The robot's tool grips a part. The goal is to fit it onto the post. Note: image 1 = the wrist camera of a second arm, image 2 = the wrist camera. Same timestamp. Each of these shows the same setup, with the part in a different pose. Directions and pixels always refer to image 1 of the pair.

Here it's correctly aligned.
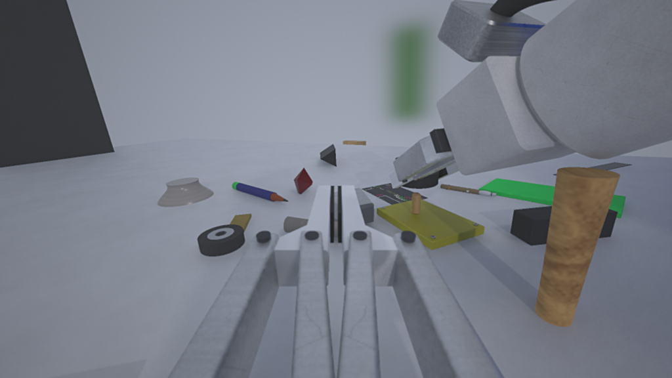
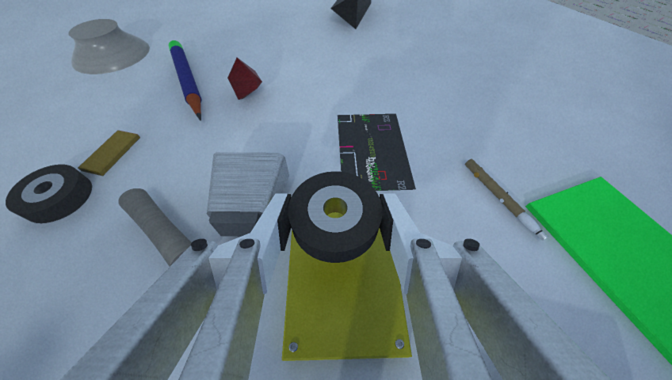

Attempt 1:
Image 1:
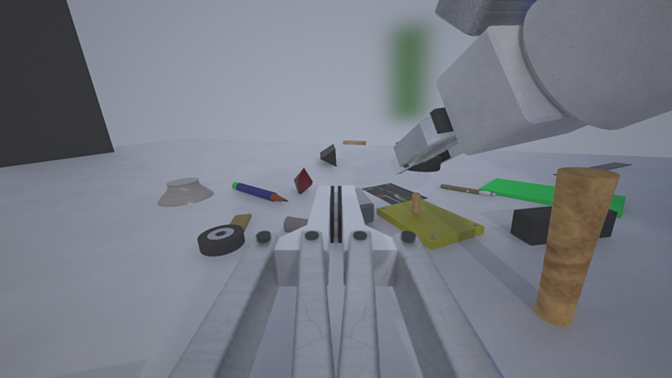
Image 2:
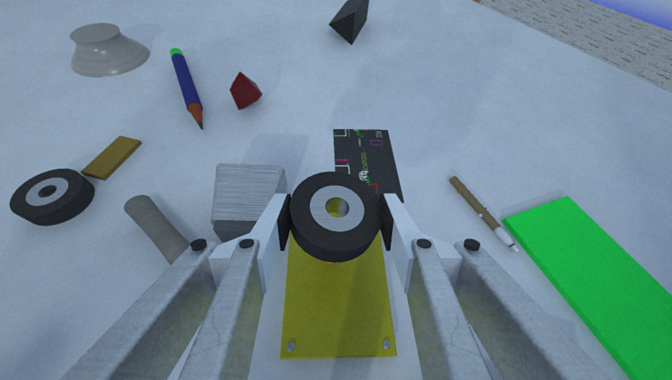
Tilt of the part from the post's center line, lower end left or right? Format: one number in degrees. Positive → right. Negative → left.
-4
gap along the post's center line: 27.1 mm

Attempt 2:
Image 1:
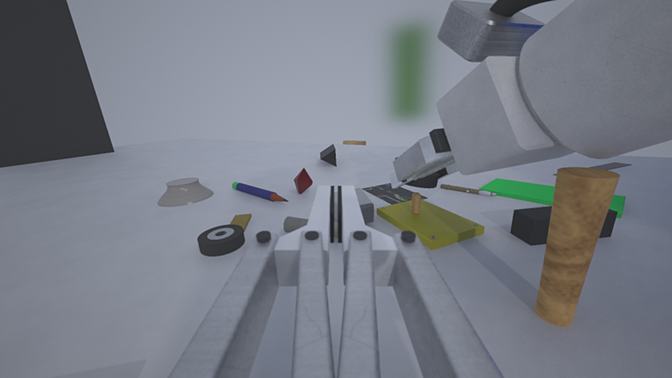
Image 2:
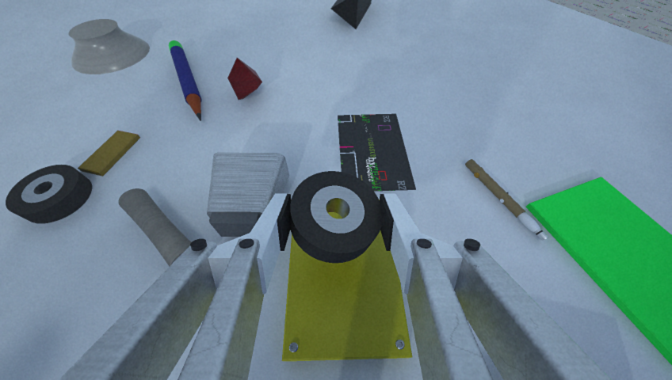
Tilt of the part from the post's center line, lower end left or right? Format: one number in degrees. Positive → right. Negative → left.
-9
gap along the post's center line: 11.0 mm

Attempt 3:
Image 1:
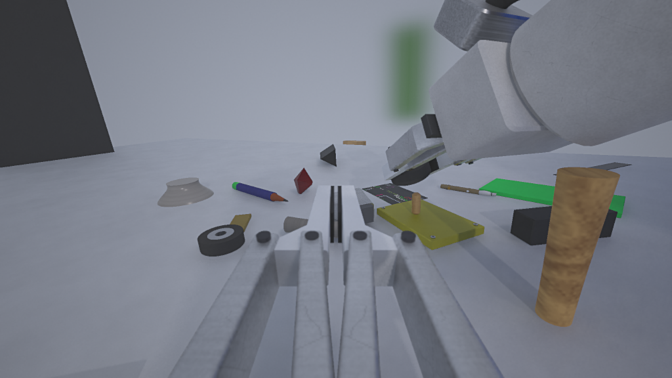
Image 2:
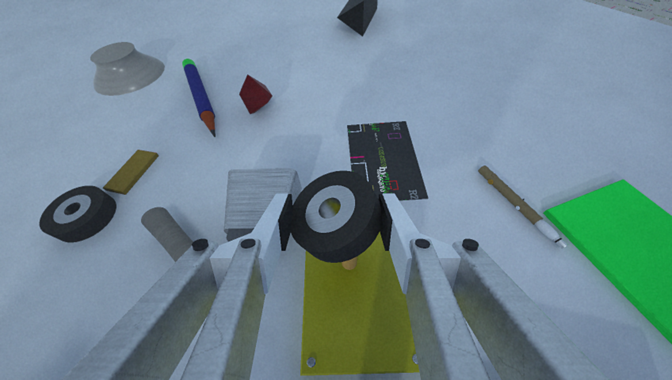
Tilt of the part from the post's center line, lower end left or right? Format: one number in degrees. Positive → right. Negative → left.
17
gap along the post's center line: 18.0 mm
